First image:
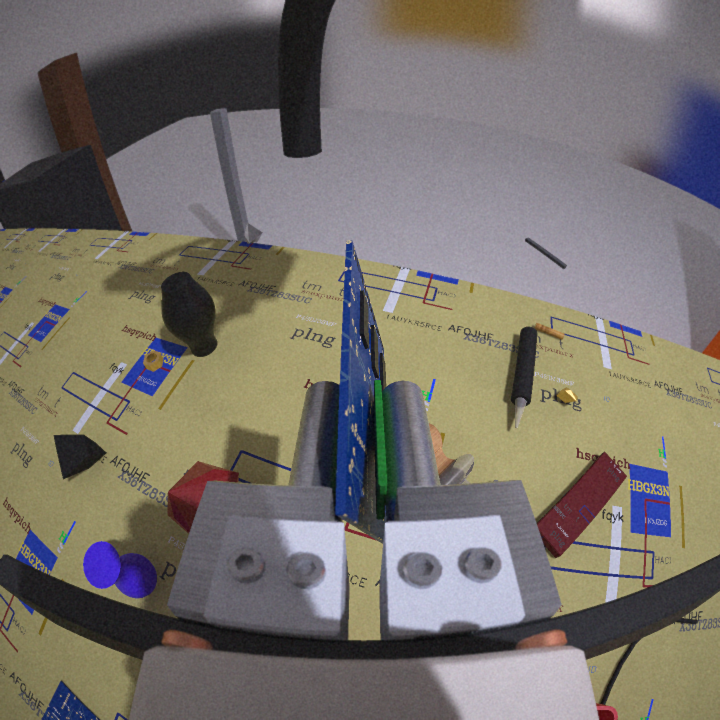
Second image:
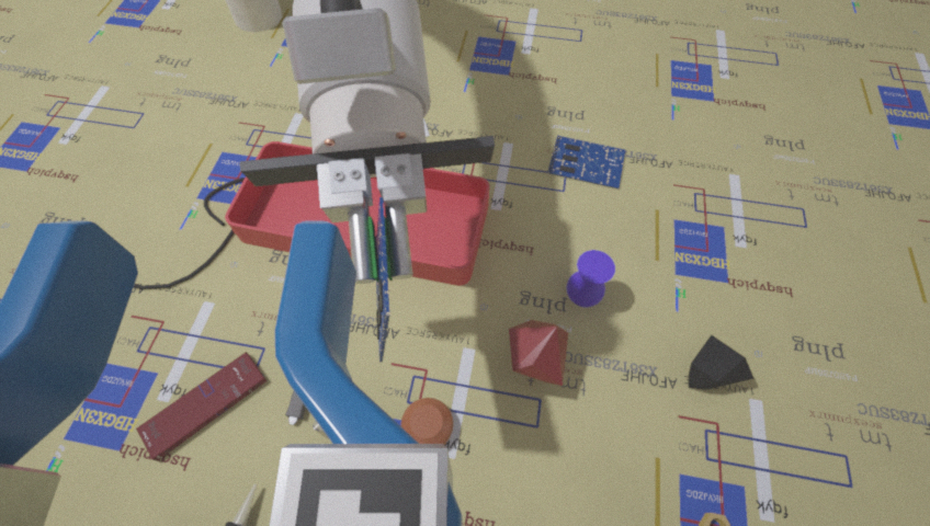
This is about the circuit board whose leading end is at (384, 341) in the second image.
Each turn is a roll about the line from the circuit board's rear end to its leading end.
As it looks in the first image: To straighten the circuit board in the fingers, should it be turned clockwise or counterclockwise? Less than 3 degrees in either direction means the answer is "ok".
Clockwise
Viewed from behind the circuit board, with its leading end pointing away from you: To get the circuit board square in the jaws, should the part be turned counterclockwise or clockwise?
Clockwise
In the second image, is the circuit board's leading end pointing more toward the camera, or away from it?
Toward
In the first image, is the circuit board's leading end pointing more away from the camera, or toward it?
Away
